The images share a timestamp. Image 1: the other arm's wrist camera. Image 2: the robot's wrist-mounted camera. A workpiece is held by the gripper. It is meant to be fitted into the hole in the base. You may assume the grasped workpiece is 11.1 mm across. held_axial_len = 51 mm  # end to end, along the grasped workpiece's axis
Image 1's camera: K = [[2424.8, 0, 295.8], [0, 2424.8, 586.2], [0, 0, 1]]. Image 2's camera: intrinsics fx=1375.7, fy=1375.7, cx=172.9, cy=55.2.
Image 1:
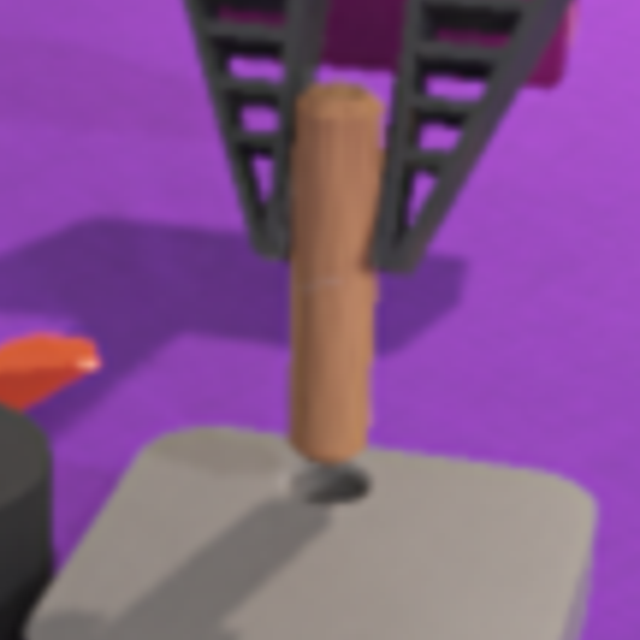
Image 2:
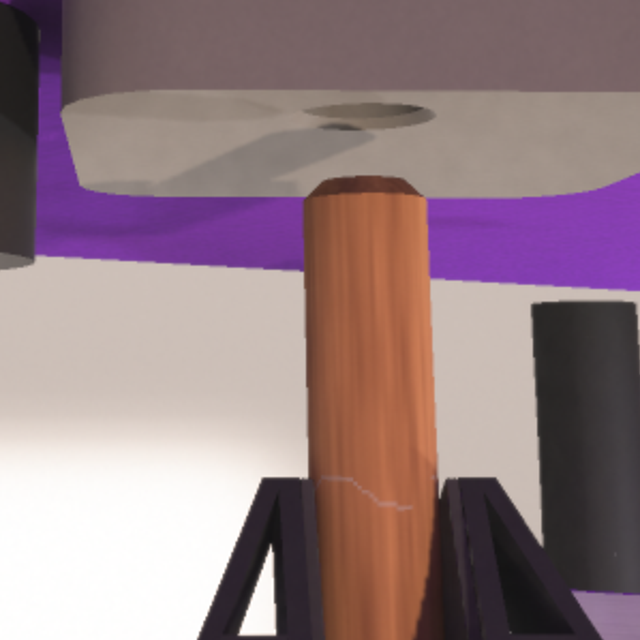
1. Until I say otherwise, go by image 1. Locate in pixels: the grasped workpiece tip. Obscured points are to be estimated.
(327,451)

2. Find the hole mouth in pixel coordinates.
(327,482)

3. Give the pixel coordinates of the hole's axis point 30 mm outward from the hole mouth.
(334,281)

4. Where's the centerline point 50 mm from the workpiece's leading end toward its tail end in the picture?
(340,99)

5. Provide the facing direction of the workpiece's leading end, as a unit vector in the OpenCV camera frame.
[-0.03, 0.86, 0.52]

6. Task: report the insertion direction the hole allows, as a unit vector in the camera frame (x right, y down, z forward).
[-0.03, 0.86, 0.52]

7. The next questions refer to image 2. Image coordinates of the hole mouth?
(362,117)

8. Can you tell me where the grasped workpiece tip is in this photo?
(363,181)

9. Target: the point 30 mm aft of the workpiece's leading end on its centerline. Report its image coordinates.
(374,530)

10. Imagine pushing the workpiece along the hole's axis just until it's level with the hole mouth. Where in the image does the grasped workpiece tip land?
(361,120)

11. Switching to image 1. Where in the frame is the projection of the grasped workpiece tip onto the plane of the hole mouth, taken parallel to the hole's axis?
(325,487)

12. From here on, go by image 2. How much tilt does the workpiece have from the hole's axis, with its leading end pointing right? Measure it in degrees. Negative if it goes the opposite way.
0.0

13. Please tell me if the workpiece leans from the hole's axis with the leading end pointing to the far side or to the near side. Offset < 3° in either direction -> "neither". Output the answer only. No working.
neither

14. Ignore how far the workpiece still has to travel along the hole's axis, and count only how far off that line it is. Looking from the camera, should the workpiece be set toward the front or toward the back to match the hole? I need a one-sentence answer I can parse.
It should be set toward the front.

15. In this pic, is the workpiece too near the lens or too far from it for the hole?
Too far

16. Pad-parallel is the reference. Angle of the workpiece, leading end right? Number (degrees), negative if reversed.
0.0
